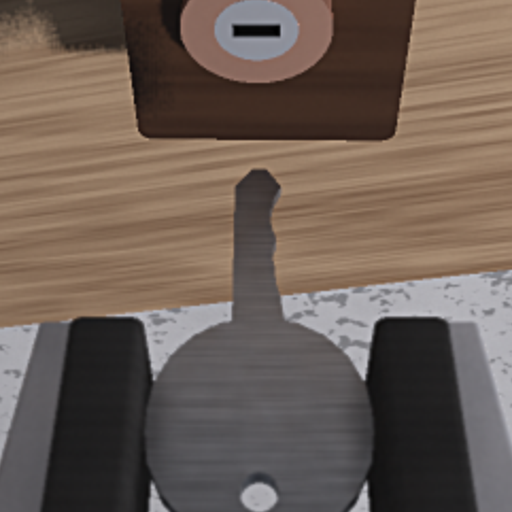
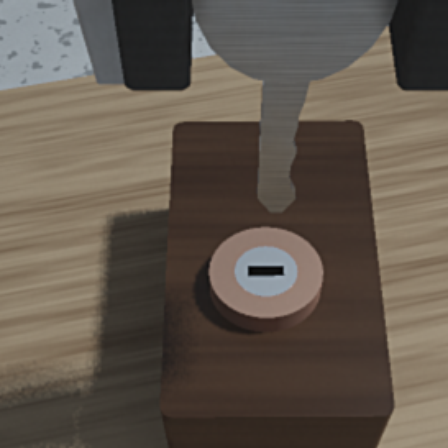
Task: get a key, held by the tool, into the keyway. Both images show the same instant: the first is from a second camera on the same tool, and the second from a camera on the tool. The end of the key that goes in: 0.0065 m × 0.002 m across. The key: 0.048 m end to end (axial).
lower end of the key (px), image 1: [259, 173]
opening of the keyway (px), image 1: [256, 30]
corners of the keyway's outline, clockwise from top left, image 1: [232, 23], [280, 24], [280, 37], [232, 36]
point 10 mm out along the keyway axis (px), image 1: [255, 79]
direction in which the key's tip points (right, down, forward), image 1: [0.00, -0.70, 0.72]
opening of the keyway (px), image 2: [266, 271]
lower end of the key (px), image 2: [276, 207]
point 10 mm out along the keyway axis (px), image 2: [268, 233]
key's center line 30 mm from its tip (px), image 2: [292, 19]
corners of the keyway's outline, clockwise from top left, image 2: [247, 265], [283, 265], [284, 276], [248, 276]
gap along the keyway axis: 22 mm
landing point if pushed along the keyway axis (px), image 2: [270, 295]
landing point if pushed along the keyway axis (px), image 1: [260, 59]
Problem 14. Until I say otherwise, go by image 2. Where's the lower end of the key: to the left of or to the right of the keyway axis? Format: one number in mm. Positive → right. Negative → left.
1
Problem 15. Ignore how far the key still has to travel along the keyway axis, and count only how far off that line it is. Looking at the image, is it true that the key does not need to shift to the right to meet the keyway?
Yes
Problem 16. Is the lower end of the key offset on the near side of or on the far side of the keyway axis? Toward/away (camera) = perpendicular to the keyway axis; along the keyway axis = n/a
near side
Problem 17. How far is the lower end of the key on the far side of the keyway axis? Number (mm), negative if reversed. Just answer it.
-6
